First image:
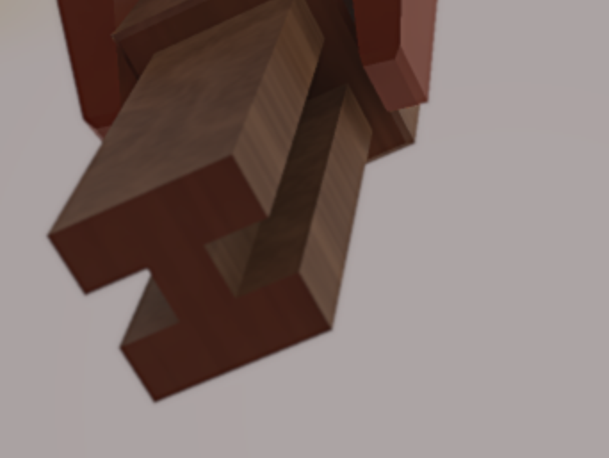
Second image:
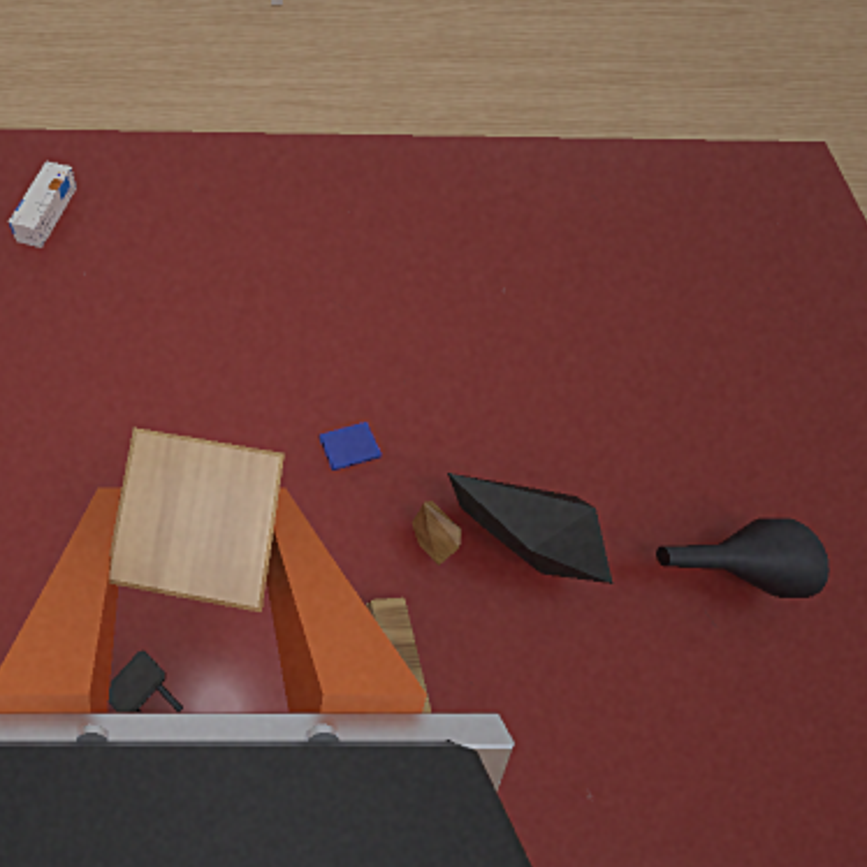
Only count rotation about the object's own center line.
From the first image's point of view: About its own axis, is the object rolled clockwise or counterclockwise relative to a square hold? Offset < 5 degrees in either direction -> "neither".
counterclockwise

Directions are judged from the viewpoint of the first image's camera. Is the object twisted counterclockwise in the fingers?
yes

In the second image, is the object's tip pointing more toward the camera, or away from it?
away
